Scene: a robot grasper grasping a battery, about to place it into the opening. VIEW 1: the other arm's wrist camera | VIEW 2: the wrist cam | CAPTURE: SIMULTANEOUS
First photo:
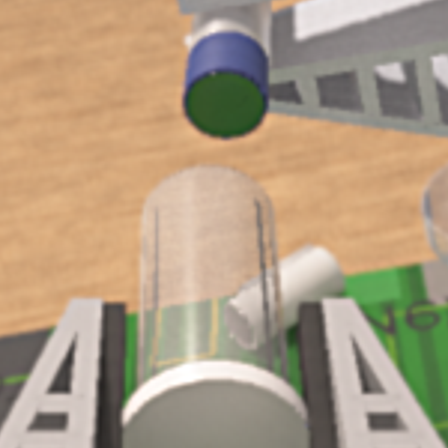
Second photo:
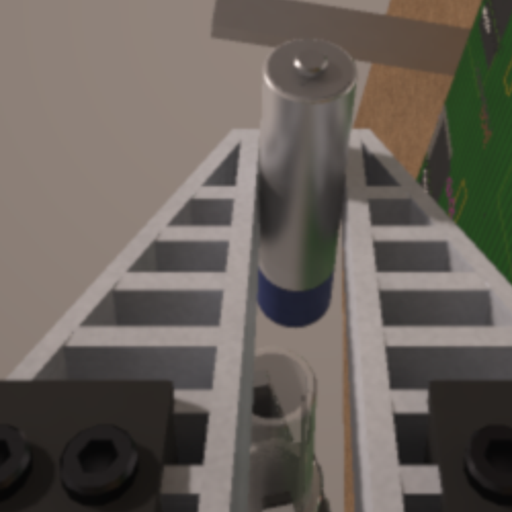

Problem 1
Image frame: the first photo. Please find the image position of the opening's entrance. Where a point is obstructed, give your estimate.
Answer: [208, 217]

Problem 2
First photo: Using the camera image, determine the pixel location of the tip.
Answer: [225, 105]

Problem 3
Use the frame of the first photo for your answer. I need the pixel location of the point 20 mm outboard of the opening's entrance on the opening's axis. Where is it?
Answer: [205, 109]

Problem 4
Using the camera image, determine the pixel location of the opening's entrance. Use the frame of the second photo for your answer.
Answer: [272, 385]

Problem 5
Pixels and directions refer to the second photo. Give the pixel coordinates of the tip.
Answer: [293, 296]

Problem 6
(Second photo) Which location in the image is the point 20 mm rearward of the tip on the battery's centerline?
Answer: [300, 205]

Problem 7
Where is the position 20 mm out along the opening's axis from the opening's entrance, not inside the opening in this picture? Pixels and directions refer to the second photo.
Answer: [271, 305]

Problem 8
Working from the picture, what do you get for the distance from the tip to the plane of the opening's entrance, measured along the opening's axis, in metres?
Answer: 0.0248 m

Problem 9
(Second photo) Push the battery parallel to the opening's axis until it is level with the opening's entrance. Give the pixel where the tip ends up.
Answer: [292, 396]

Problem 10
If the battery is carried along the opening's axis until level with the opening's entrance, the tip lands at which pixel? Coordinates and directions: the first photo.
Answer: [231, 237]

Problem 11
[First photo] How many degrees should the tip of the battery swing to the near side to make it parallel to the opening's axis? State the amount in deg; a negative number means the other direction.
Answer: -1

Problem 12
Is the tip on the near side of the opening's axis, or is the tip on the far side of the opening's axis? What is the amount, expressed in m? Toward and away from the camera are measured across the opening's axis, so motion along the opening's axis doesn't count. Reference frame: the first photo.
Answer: Far side, 0.0029 m

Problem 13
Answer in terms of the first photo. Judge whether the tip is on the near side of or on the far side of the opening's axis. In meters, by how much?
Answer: Far side, 0.0029 m

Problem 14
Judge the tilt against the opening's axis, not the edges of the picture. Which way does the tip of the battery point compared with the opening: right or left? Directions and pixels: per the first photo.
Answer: Left

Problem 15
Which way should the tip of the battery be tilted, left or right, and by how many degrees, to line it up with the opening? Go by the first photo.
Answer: Right, 4 degrees
